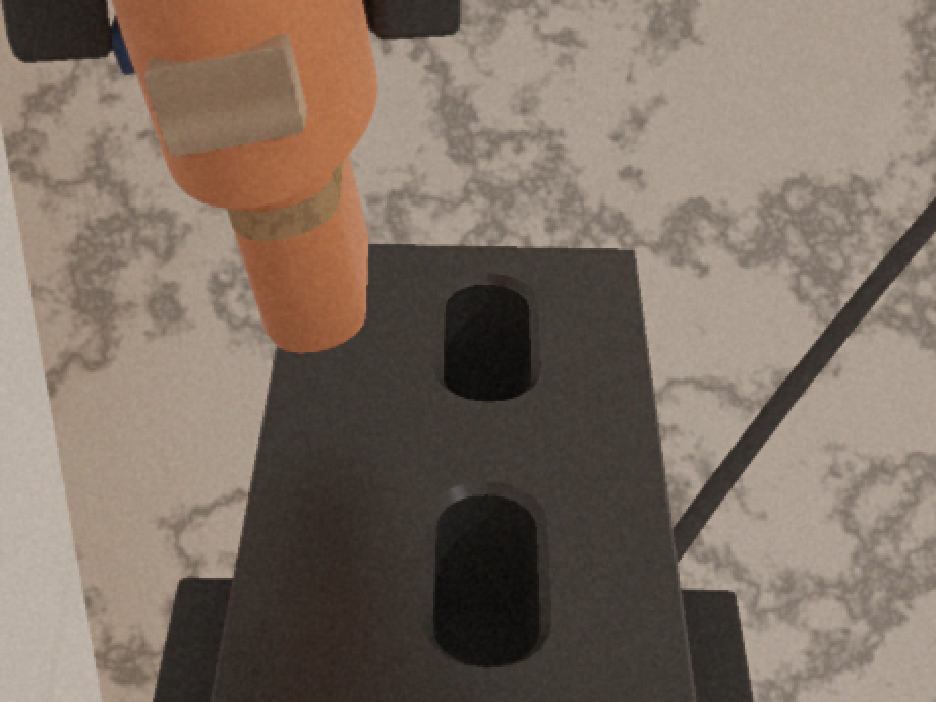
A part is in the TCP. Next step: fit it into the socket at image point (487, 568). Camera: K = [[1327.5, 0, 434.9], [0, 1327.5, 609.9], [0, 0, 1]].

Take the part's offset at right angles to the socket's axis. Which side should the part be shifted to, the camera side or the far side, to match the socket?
The camera side, 23.5 mm.

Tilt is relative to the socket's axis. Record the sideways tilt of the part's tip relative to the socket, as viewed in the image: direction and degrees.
Right, 10°

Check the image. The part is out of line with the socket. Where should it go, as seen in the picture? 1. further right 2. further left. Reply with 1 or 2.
1

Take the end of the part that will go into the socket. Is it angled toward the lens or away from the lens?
Toward the lens

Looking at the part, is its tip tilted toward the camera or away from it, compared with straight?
toward

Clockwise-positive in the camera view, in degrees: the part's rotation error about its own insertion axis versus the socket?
-3°
